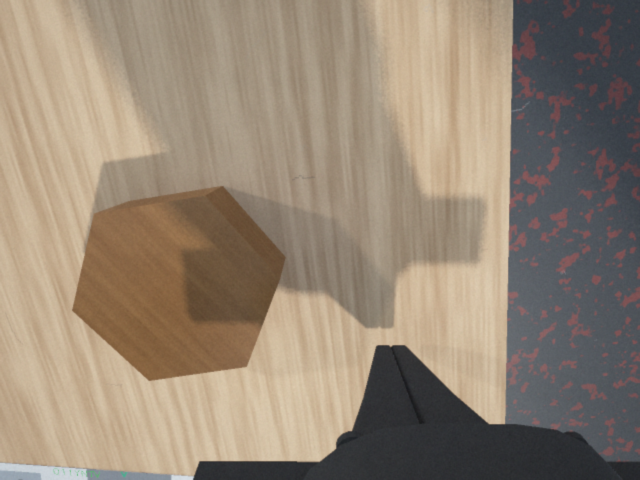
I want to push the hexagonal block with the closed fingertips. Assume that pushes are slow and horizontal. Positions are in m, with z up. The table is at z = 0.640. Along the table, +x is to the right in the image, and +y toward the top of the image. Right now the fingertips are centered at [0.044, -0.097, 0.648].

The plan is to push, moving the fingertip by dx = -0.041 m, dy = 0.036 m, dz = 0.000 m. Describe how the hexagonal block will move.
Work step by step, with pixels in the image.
The push goes from [390, 349] to [248, 235].
In the image, it goes mostly left.
The center of mass is at [186, 281].
The push's line passes above the center of mass.
Pushing left, above the center of mass, turns it counterclockwise.
Answer: It slides, and turns counterclockwise by about 30° (seen from above).
